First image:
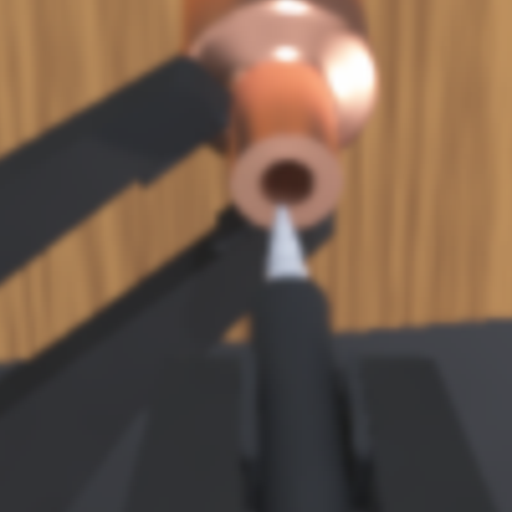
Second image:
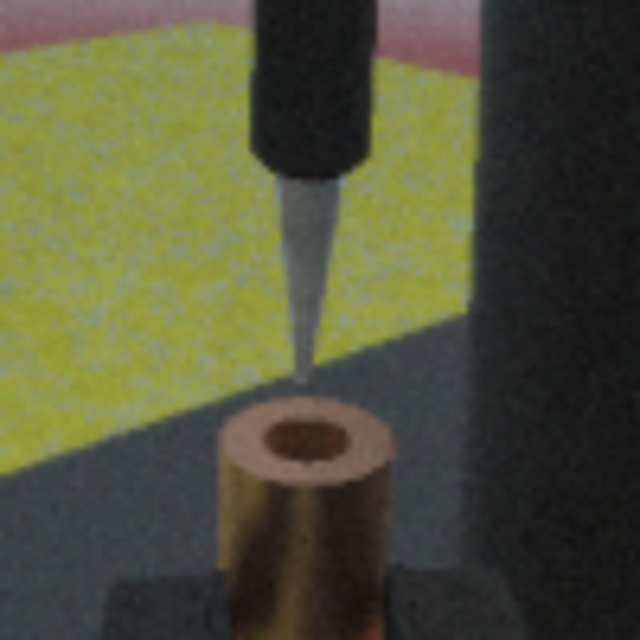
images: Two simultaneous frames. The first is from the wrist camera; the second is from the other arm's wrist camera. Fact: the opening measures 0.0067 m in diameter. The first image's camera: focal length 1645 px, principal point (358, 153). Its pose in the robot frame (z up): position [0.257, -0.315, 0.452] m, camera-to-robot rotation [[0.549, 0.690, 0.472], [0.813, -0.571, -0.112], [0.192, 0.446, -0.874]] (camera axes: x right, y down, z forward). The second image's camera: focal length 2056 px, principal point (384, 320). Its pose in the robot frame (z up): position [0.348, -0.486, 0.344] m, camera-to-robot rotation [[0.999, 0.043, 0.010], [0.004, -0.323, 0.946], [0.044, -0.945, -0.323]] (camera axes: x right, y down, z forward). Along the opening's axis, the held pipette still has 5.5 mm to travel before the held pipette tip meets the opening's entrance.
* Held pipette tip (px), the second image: (303, 380)
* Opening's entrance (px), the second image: (306, 439)
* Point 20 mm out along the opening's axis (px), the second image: (314, 191)
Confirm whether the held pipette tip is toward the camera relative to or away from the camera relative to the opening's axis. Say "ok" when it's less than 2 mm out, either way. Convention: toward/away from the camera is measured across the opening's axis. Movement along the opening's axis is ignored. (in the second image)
ok
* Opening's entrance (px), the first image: (287, 183)
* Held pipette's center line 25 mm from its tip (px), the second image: (313, 53)
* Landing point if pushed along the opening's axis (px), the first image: (279, 184)
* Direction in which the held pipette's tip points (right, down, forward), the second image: [-0.05, 0.89, 0.45]
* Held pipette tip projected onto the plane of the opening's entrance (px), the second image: (301, 445)
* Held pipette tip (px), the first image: (281, 210)
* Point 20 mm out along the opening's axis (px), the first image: (295, 285)
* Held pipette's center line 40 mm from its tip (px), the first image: (299, 451)
